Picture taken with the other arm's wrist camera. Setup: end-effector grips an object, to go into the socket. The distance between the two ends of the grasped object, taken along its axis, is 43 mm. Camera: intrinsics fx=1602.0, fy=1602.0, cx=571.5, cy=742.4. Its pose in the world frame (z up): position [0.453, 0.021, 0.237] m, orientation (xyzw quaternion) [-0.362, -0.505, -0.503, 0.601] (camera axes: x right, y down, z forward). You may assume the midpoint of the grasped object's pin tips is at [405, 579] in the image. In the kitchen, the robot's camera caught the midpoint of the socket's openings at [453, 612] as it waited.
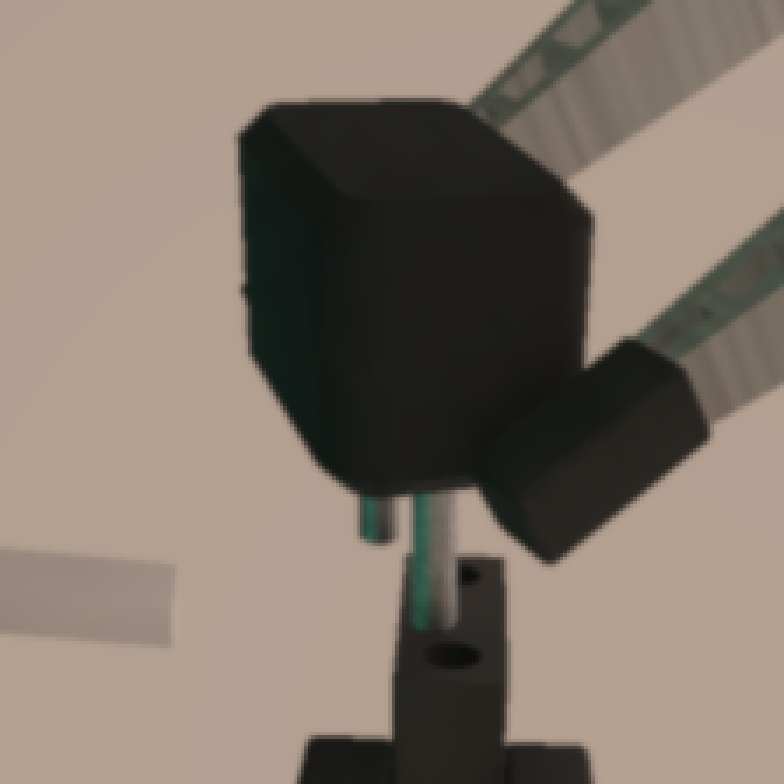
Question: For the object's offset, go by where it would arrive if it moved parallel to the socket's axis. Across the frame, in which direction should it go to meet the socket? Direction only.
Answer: right

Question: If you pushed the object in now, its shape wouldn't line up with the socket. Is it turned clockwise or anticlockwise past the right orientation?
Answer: It's turned anticlockwise past it.

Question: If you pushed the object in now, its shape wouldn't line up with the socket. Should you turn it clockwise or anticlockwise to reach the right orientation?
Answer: Turn it clockwise.

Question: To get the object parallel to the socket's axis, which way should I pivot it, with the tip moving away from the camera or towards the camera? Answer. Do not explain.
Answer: towards

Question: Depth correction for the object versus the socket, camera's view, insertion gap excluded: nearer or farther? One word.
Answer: nearer

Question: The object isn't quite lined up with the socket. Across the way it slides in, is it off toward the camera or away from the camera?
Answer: away

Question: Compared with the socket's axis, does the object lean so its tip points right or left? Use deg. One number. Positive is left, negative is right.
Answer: -1

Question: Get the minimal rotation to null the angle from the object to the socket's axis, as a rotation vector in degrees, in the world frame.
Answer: [0, 1, -4]

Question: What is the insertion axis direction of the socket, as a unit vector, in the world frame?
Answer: [0.72, 0.68, 0.11]

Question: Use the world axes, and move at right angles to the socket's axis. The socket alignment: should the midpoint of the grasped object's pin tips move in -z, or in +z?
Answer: +z

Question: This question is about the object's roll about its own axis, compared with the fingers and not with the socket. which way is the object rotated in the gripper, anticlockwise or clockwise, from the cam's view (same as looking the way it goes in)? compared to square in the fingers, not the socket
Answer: clockwise

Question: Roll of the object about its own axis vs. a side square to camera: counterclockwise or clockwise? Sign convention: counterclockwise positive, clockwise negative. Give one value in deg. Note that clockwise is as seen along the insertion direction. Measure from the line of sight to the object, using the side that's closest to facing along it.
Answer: 17

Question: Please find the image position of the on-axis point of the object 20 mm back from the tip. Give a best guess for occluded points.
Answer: [405, 394]

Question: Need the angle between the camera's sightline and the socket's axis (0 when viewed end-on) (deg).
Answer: 65

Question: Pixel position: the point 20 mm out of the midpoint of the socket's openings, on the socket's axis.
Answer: [460, 421]

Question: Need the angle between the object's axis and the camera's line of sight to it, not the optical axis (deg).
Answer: 62

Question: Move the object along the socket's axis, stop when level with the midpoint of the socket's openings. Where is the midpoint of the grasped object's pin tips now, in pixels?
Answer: [405, 593]

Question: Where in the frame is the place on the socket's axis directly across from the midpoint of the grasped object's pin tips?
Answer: [454, 599]
